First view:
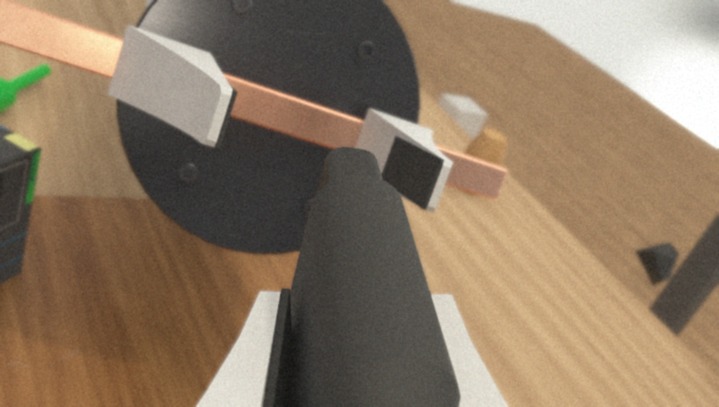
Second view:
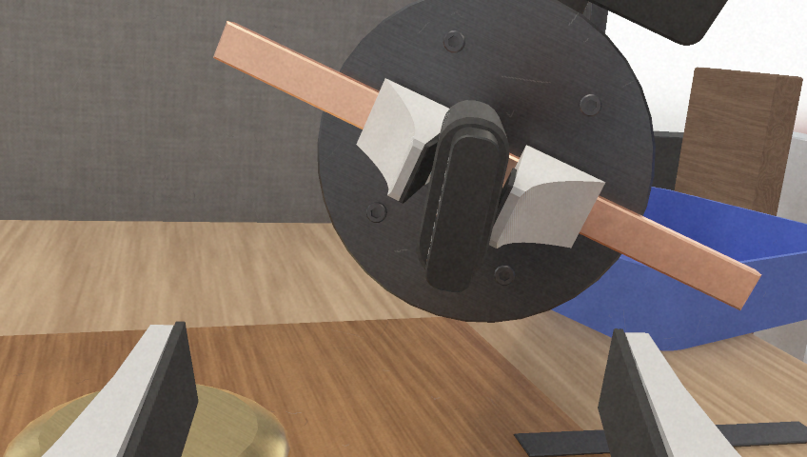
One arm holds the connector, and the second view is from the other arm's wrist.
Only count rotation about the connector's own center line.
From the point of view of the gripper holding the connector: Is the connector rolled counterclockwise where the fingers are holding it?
No
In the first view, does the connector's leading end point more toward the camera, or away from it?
Away
